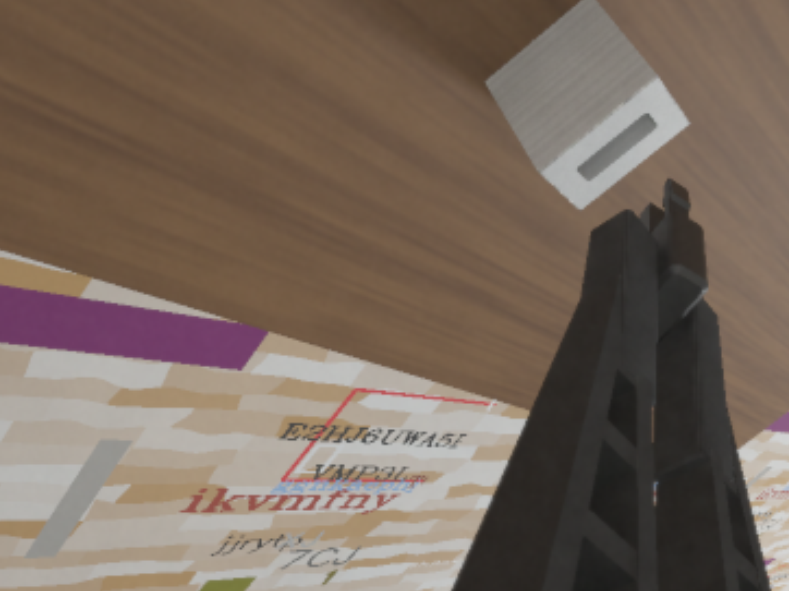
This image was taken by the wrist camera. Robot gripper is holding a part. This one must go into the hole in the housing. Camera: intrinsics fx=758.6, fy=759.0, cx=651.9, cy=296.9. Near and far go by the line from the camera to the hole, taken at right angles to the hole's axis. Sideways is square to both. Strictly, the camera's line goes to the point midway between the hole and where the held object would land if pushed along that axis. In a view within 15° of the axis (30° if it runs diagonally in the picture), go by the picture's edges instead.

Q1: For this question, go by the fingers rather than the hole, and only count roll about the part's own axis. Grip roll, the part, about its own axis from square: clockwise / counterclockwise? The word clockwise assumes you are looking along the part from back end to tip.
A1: counterclockwise

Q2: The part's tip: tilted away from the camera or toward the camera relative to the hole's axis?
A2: away

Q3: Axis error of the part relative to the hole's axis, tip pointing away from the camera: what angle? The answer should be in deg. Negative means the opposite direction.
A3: 29

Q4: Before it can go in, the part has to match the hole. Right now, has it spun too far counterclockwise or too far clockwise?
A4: counterclockwise

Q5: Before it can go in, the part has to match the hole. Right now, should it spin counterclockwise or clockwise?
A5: clockwise

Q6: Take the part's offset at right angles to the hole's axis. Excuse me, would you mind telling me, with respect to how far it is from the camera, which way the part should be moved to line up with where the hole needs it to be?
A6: Nearer the camera

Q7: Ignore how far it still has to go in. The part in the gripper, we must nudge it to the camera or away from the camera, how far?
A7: To the camera, 4 mm.

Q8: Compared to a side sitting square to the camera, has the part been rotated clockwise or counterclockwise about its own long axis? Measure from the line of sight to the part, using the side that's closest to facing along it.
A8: clockwise

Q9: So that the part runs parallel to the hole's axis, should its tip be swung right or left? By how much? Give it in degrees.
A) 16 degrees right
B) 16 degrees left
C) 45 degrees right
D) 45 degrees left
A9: B

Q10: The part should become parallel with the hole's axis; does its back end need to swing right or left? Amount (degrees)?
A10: right, 16 degrees

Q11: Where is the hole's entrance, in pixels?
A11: (617, 147)

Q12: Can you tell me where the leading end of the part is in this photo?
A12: (654, 213)

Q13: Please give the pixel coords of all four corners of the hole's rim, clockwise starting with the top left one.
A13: (574, 169), (647, 111), (658, 126), (588, 182)

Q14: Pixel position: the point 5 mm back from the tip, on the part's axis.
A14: (654, 225)

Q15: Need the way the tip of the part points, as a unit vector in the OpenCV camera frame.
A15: [0.01, -0.57, 0.82]

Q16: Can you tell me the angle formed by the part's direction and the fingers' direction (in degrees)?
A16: 0 degrees

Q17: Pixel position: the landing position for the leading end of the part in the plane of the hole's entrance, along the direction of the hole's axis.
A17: (619, 162)

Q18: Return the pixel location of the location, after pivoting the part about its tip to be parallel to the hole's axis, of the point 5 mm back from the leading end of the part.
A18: (666, 230)
